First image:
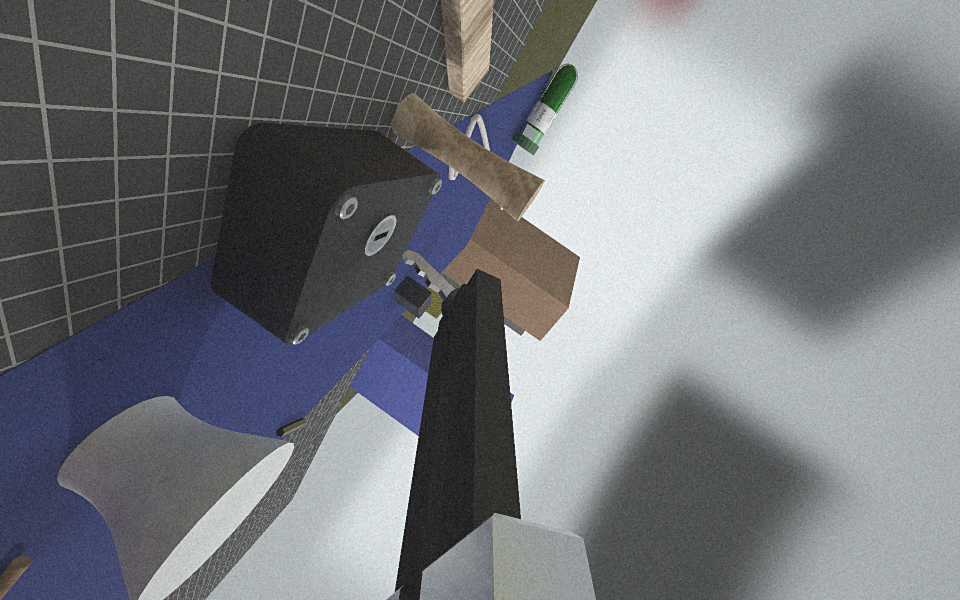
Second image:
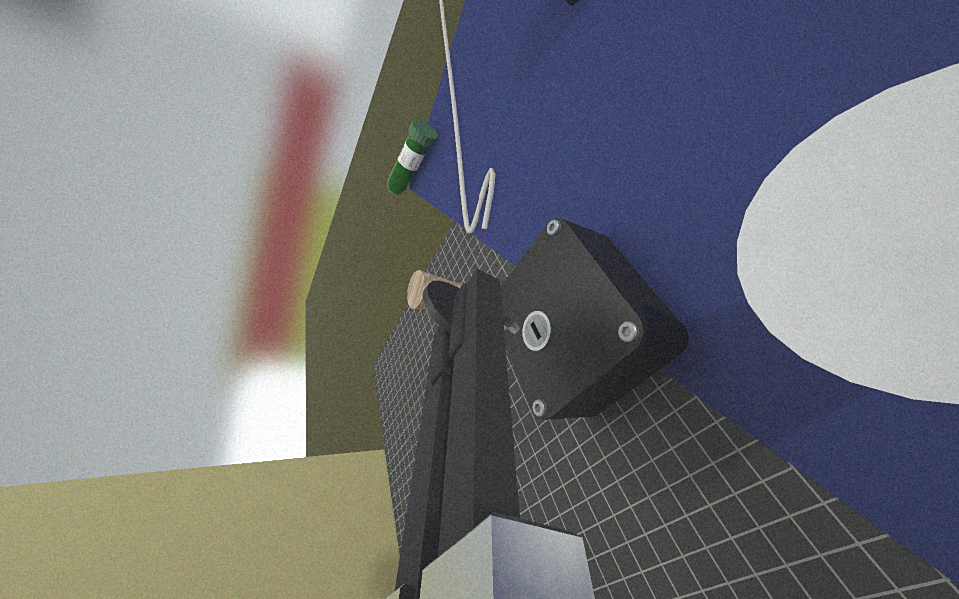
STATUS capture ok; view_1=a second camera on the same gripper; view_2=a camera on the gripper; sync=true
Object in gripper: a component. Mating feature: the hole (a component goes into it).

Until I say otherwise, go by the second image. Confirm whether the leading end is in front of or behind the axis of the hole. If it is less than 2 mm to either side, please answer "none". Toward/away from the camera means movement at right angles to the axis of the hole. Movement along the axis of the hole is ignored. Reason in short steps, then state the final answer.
The second image: leading end at (517, 328), hole at (536, 331)
The first image: leading end at (405, 252), hole at (381, 235)
Let g be the gap along the axis, d the offset away from the second image's camera, and s the offset downward in the second image
s ≈ -0.1 mm
In the second image it looks 7.7 mm out along the axis: 0.72 g + 0.69 d = 7.7
In the first image it looks -0.1 mm across the axis (down is positive): -0.97 d - 0.25 s = -0.1
Solving: g = 10.6 mm, d = 0.1 mm
So: none
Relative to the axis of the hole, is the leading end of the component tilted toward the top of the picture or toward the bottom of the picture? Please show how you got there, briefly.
Leading end at (517, 328)
30 mm back along its center line: (463, 312)
If it were straight, that would be at (456, 320)
The difference has a component of 9.7 px toward the top of the picture
At about 2.74 px/mm, that's 9.7 / 2.74 = 3.5 mm
Its tail end leans asin(3.5 / 30) = 7° that way, so its leading end points toward the bottom of the picture
So: Down
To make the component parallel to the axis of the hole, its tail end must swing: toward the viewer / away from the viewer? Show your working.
If it were straight, the component would be seen about 49° from end-on
It's seen about 42° from end-on
Its tail end leans 49 - 42 = 7° toward the viewer, so its leading end points away from the viewer
So: Away
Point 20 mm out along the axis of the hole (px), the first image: (426, 268)
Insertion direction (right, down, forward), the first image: [-0.82, -0.57, 0.03]
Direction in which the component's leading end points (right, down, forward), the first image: [-0.72, -0.70, -0.05]
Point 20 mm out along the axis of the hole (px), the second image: (499, 326)
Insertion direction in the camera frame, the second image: [0.82, 0.14, 0.56]
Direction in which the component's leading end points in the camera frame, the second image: [0.72, 0.25, 0.65]
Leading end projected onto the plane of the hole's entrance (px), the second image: (536, 330)
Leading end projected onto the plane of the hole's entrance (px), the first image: (381, 235)
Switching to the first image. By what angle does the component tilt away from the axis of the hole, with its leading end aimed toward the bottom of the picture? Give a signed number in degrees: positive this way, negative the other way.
-9
